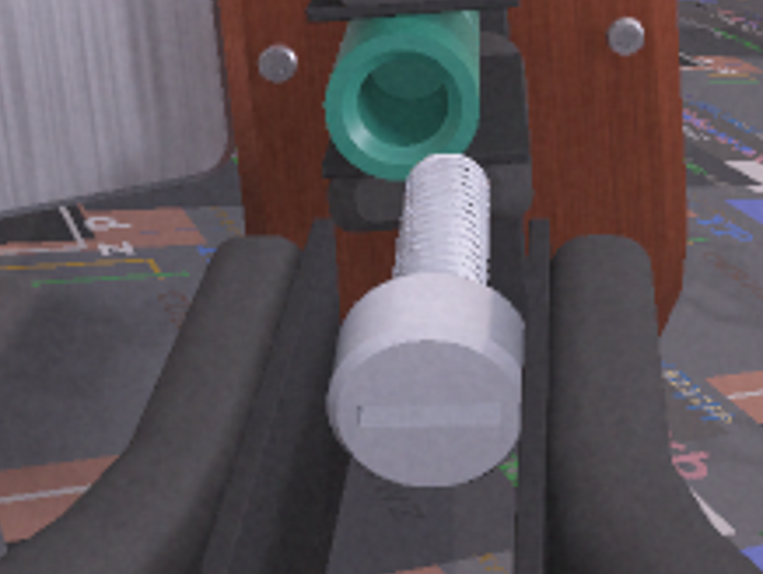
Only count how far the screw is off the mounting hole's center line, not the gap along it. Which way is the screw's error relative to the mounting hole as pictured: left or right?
Right
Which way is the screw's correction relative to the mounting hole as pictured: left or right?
Left
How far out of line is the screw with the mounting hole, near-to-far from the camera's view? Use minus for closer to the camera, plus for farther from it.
+1.8 mm
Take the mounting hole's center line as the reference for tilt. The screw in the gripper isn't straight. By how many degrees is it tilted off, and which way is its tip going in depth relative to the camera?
11°, tip toward the camera
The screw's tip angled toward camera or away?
toward
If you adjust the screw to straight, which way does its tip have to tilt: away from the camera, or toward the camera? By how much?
Away from the camera, 11 degrees
